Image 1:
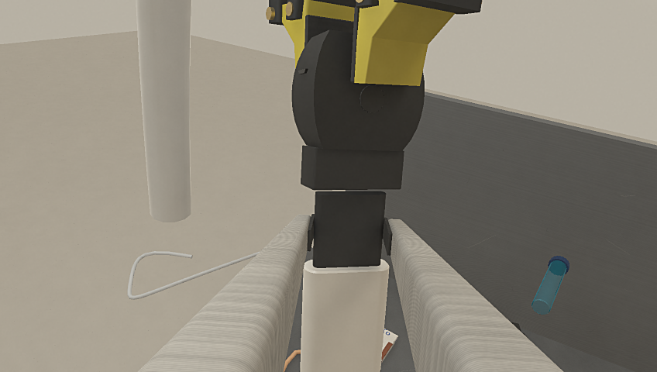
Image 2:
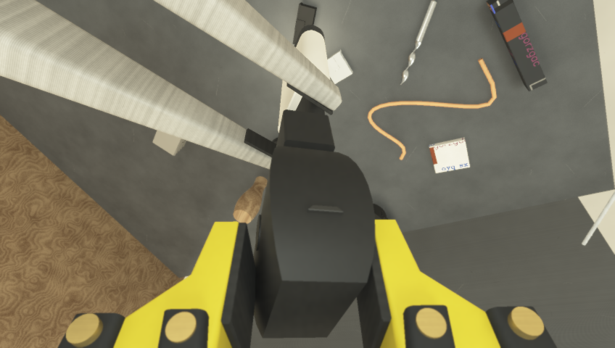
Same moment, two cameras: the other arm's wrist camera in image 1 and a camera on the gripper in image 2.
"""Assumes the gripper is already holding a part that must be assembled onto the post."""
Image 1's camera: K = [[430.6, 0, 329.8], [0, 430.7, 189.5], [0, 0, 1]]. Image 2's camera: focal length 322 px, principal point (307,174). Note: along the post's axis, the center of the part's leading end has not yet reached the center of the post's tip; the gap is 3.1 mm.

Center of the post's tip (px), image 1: (350,192)
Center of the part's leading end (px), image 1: (351,186)
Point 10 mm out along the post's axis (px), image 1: (352,165)
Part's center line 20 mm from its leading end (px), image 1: (354,129)
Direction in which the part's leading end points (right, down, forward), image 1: [-0.06, 0.99, 0.16]
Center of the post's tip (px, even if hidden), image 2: (303,154)
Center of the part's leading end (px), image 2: (295,155)
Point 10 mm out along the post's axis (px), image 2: (303,174)
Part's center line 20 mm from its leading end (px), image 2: (299,204)
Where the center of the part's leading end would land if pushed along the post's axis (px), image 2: (295,149)
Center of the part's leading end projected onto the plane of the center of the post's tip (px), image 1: (350,195)

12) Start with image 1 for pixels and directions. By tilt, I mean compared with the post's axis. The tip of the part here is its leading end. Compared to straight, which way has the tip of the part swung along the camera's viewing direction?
Toward the camera

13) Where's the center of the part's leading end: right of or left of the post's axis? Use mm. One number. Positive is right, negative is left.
0.0

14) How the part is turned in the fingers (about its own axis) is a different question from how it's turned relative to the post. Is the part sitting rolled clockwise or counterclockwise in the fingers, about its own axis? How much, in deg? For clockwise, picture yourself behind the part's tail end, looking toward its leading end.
13° clockwise

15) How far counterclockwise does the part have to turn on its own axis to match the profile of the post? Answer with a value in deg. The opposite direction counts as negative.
-12

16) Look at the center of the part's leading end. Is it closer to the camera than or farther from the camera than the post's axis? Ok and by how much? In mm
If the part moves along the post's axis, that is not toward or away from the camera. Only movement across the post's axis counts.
3.3 mm closer

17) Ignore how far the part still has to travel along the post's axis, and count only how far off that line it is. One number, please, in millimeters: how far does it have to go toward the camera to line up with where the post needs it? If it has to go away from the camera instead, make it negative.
-3.3 mm

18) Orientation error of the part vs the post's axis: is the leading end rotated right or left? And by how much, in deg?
0°

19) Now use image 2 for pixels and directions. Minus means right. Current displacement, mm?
2.6 mm

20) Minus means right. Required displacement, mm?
-2.6 mm
